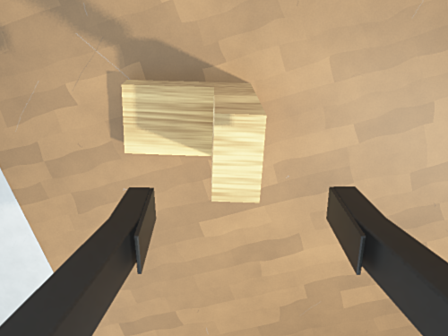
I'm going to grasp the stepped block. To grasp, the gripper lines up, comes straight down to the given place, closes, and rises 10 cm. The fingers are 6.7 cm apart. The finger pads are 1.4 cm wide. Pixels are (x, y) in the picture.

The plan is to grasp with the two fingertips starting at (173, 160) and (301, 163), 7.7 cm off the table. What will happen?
The fingers miss it, and close on air.
